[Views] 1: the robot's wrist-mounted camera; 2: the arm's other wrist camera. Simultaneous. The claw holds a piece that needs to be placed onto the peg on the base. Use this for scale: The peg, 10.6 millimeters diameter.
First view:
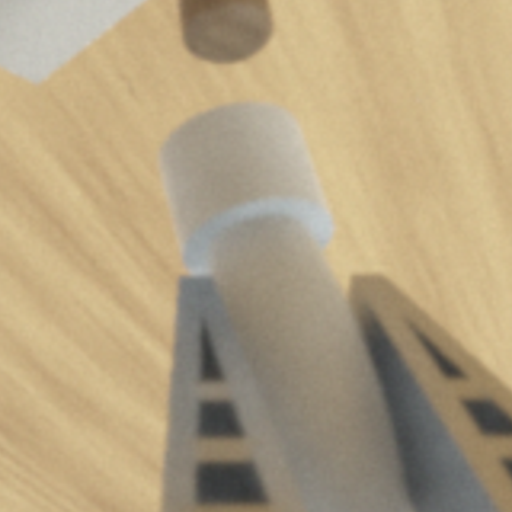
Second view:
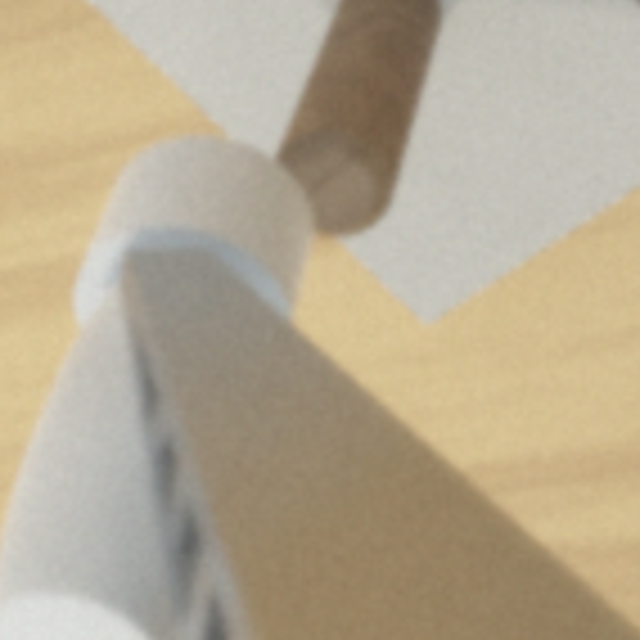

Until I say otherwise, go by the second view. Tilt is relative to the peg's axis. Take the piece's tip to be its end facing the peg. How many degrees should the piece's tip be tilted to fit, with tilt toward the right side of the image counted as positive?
4°
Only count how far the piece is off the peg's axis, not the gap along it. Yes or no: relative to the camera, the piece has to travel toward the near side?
Yes
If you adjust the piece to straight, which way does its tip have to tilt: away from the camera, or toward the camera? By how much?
Away from the camera, 5 degrees
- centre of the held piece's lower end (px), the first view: [228, 146]
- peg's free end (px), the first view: [229, 43]
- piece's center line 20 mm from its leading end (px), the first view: [272, 290]
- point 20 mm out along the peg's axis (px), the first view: [253, 185]
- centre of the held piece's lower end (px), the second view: [210, 218]
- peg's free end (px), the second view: [328, 191]
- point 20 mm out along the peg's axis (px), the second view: [289, 304]
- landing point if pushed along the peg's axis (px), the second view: [230, 173]
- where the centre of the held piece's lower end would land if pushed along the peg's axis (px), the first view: [219, 88]
